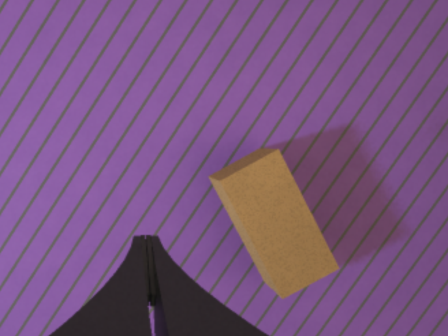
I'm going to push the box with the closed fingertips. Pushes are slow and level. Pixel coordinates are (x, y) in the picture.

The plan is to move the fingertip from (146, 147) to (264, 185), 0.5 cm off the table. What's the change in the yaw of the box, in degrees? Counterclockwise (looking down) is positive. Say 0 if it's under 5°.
-23

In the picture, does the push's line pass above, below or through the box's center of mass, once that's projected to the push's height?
Above it

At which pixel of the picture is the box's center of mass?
(270, 220)

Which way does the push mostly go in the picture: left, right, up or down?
right
